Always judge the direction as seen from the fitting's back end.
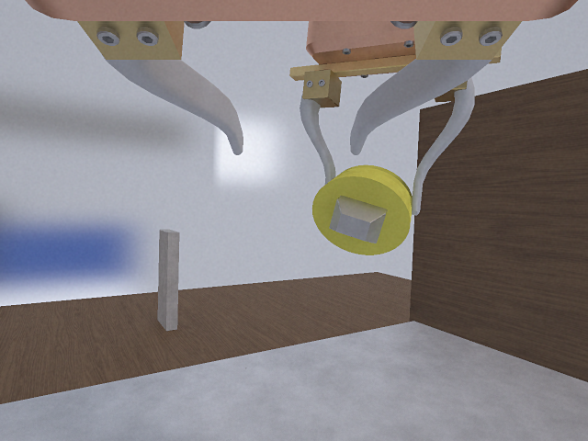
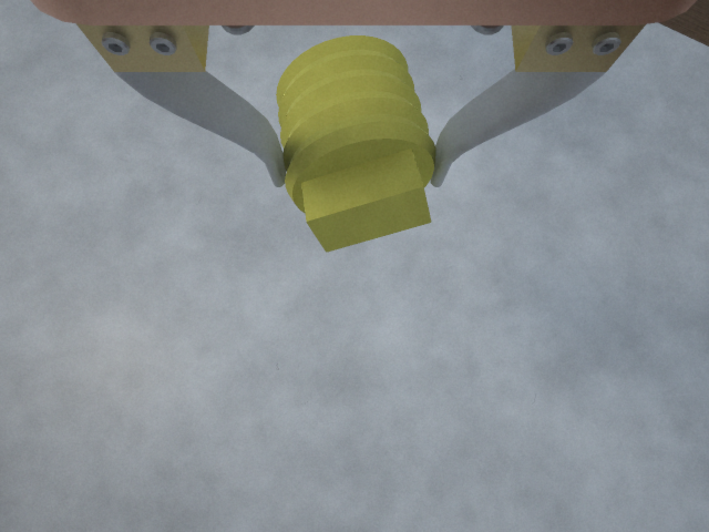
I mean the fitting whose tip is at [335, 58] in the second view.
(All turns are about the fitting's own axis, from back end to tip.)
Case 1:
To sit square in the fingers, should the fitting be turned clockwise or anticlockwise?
Clockwise
